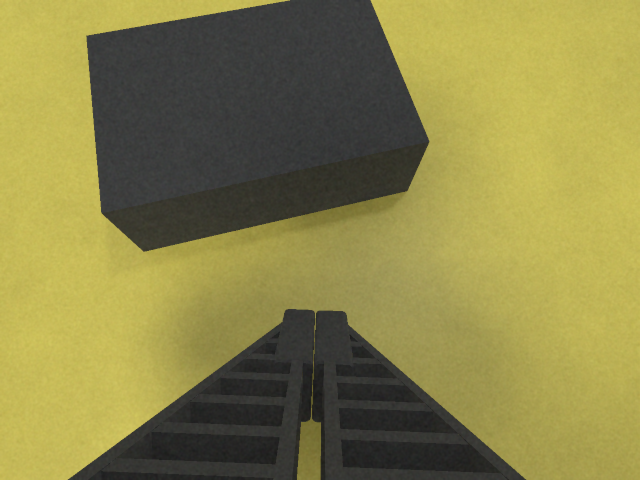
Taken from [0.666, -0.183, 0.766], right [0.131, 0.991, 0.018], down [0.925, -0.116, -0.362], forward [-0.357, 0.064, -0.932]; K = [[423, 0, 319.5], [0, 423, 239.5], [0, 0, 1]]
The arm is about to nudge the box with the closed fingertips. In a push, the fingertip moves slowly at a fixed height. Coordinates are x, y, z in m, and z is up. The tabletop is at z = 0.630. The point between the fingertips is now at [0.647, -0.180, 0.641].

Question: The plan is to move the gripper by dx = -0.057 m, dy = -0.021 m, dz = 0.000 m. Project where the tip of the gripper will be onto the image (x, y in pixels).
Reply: [231, 172]

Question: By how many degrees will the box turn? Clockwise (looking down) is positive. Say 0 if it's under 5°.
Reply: 19
